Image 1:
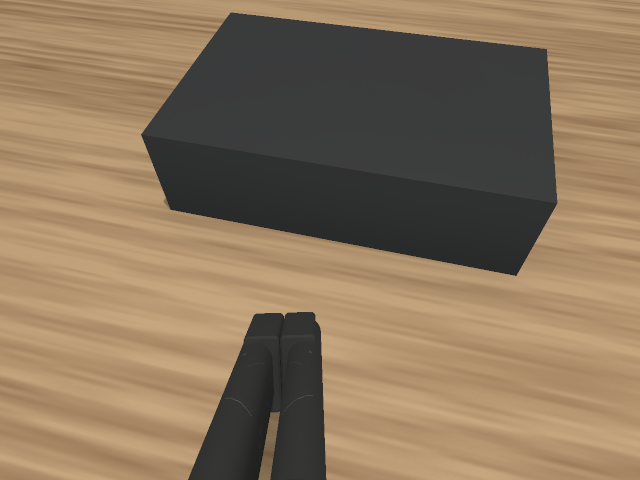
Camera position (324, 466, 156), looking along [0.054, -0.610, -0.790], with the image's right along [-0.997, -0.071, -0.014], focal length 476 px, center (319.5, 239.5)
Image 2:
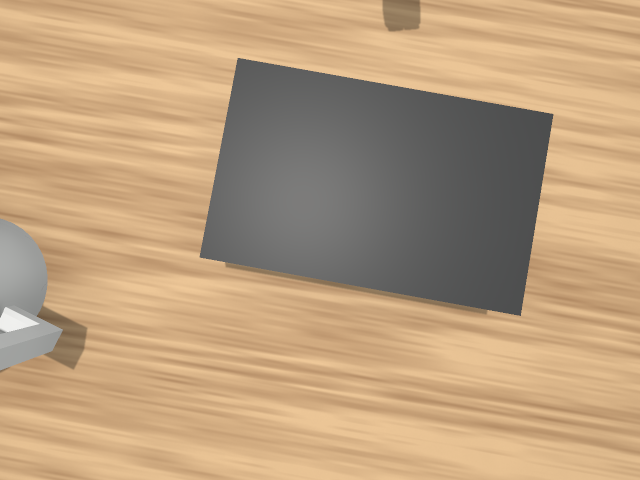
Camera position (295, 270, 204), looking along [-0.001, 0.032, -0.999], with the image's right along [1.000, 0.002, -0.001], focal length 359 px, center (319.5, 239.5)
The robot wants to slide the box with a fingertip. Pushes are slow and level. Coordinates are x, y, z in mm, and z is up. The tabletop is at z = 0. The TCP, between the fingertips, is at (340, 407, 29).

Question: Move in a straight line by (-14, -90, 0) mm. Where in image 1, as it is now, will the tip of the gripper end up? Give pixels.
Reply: (346, 142)

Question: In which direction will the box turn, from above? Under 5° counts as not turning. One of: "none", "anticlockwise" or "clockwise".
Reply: none

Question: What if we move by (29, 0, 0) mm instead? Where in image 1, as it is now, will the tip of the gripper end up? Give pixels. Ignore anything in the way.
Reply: (188, 340)

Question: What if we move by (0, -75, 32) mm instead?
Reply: (304, 94)

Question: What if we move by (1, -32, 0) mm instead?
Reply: (295, 256)

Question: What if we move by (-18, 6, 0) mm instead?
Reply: (347, 370)
